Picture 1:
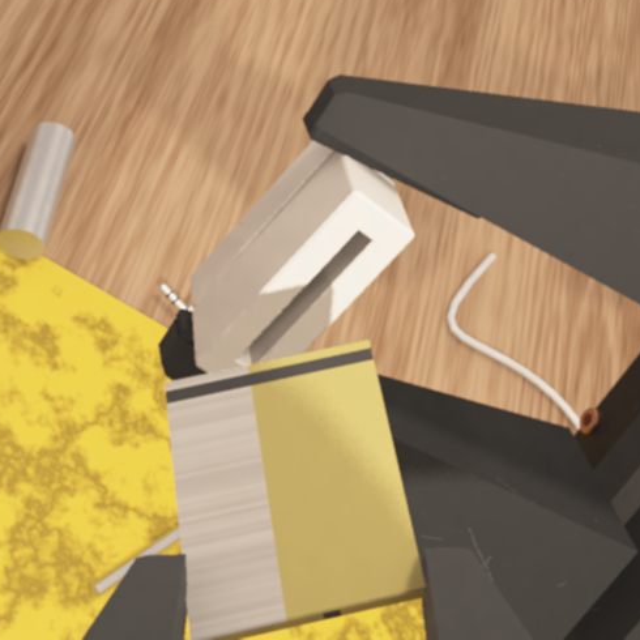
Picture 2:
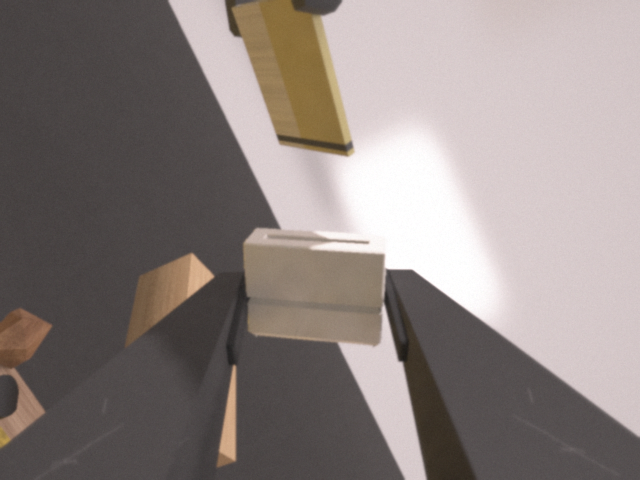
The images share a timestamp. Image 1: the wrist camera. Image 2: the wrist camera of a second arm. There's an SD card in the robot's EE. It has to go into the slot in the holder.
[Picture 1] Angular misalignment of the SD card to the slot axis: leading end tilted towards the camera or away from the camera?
Towards
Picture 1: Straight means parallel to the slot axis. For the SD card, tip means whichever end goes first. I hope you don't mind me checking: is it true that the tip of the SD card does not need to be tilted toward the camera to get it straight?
Yes
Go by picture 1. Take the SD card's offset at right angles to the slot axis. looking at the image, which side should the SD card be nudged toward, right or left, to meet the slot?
right
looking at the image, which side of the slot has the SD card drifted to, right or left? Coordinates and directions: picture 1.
left
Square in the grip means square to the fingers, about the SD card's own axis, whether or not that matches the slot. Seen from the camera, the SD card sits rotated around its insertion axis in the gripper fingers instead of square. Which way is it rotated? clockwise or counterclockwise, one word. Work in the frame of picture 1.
counterclockwise
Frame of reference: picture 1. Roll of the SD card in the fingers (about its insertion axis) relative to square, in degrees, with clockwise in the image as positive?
-8°
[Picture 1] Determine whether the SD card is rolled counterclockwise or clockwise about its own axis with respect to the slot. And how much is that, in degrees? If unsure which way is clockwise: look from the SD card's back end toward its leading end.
Clockwise, 39°
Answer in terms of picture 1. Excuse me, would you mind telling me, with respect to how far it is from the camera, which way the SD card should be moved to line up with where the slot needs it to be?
Farther from the camera
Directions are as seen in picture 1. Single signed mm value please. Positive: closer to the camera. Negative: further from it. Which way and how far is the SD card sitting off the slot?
4.2
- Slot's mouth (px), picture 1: (304, 301)
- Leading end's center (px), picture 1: (268, 365)
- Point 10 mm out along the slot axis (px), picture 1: (312, 341)
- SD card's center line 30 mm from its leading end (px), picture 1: (307, 601)
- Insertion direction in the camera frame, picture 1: [-0.18, -0.46, 0.87]
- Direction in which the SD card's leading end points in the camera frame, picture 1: [-0.20, -0.74, 0.64]
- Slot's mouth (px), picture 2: (316, 239)
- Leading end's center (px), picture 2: (314, 148)
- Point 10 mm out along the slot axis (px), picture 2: (316, 197)
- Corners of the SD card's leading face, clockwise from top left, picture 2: (279, 145), (285, 141), (355, 153), (348, 157)
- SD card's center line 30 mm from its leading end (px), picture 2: (272, 10)
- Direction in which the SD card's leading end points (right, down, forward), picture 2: [0.27, 0.79, 0.55]
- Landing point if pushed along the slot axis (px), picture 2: (314, 228)
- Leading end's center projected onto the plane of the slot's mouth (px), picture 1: (255, 282)
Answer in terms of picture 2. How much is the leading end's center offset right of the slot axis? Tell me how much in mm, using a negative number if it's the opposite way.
-0.5
